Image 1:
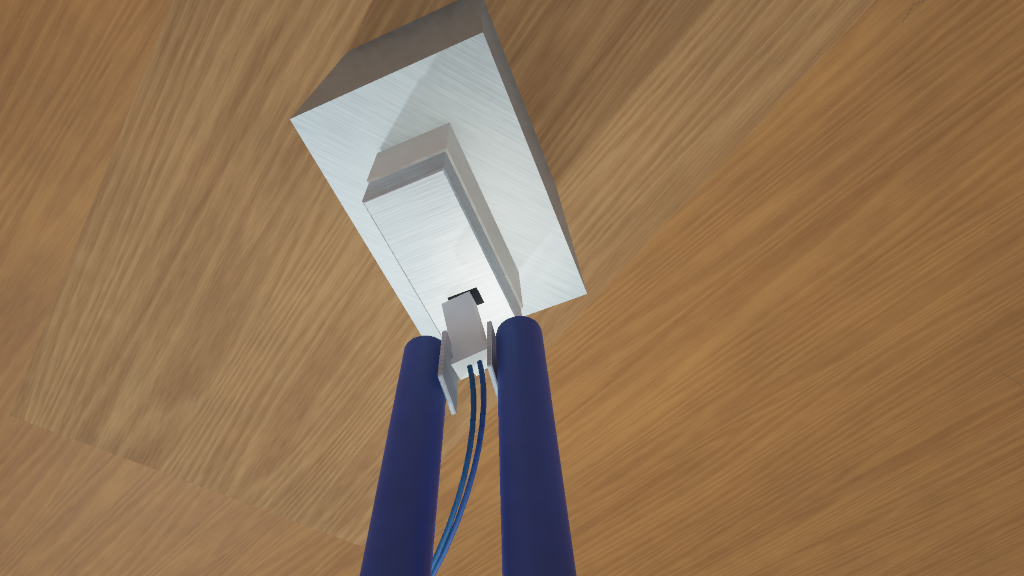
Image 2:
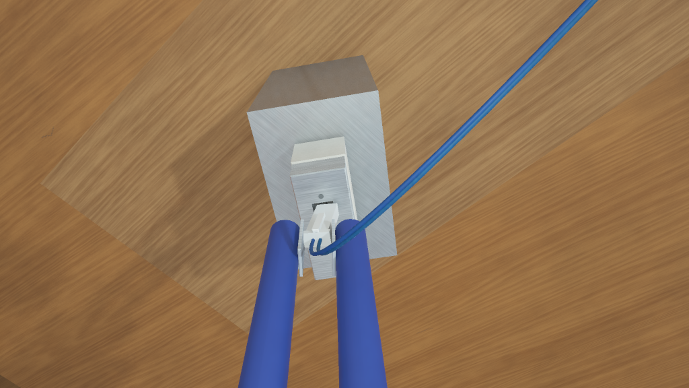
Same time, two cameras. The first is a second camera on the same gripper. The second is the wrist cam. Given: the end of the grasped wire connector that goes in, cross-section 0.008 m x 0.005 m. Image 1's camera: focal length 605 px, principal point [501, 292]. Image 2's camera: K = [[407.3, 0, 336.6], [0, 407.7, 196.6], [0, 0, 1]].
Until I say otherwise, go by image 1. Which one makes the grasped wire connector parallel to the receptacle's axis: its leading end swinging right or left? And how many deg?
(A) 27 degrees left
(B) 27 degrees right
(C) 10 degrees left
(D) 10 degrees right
D

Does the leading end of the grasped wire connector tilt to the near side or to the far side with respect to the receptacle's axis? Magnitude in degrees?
2 degrees to the near side

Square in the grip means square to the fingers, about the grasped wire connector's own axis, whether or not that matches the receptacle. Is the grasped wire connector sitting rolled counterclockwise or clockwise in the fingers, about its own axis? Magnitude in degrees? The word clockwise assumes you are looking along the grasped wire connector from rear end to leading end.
8 degrees counterclockwise
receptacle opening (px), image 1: [465, 300]
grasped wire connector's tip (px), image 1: [459, 303]
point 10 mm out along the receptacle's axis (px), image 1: [465, 322]
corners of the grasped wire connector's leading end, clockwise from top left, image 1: [441, 303], [469, 290], [476, 304], [449, 316]
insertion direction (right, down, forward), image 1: [-0.04, -0.54, 0.84]
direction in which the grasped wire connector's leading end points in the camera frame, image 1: [-0.20, -0.56, 0.80]
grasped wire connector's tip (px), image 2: [328, 209]
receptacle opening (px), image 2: [323, 208]
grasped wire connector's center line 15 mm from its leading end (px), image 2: [321, 227]
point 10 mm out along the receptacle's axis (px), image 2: [323, 221]
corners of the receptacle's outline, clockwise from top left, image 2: [311, 203], [332, 200], [335, 212], [314, 215]
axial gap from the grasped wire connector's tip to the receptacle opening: 0.9 mm
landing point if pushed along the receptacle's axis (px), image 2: [328, 208]
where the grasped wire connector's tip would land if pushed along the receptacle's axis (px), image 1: [459, 301]
